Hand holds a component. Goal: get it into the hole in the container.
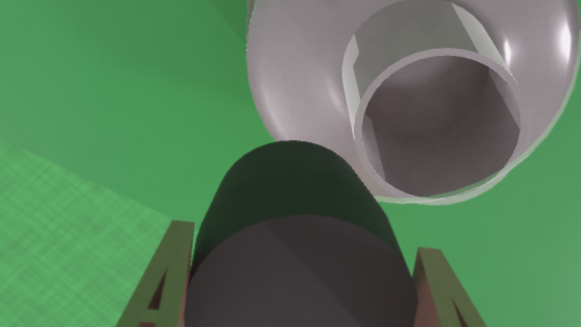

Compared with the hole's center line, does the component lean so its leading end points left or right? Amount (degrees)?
left, 1 degree
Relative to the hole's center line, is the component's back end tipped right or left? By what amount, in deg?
right, 1 degree
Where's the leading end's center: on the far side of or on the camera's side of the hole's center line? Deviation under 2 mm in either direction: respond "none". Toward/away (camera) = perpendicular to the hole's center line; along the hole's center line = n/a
camera's side
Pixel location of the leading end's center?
[290, 206]
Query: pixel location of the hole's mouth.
[440, 129]
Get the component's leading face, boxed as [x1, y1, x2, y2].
[215, 140, 363, 269]
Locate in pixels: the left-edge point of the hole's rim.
[363, 145]
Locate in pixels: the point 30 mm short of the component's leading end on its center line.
[300, 306]
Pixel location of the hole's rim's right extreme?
[519, 112]
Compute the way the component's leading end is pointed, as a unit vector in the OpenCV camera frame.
[-0.01, -0.37, 0.93]
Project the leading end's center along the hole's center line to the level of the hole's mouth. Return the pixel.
[284, 116]
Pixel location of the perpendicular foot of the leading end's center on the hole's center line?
[476, 222]
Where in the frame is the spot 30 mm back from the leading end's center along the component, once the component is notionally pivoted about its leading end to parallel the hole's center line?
[295, 306]
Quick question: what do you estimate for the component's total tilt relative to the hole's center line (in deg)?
1 degree
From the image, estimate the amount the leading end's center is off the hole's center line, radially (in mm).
34.4 mm
